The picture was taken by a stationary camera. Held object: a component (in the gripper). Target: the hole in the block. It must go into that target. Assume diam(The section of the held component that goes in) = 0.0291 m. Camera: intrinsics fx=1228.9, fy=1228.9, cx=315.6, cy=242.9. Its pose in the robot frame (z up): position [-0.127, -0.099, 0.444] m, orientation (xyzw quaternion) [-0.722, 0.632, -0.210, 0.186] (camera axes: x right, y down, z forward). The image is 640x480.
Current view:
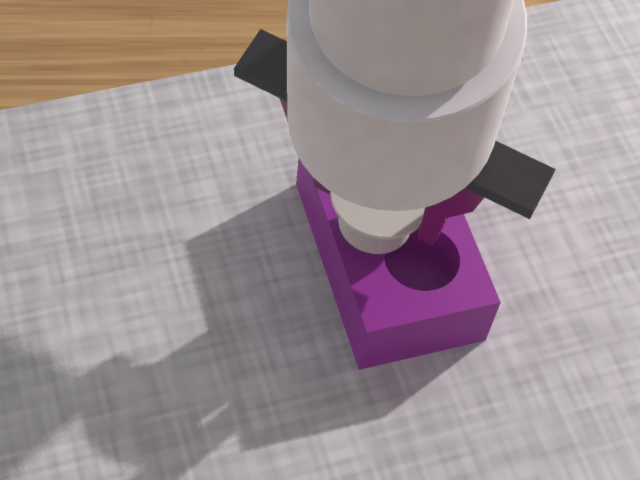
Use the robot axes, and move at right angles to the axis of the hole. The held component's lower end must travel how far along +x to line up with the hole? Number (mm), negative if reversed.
-9.1
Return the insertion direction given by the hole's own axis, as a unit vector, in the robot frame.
[0.00, 0.00, -1.00]
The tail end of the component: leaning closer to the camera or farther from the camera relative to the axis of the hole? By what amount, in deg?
1.2° closer
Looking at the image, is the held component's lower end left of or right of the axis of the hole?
left
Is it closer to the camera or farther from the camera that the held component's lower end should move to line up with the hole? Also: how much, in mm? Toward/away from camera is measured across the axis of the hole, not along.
6.7 mm closer
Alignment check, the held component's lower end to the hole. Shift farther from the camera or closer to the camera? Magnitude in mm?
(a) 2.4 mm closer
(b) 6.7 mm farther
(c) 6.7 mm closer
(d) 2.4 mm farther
c
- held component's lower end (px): (375, 222)
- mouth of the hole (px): (422, 257)
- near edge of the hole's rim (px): (415, 289)
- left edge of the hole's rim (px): (384, 249)
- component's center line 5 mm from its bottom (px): (376, 215)
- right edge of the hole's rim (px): (459, 266)
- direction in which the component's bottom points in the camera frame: [-0.09, 0.51, 0.85]
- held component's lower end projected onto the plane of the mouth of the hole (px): (373, 232)
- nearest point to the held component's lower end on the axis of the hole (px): (424, 248)
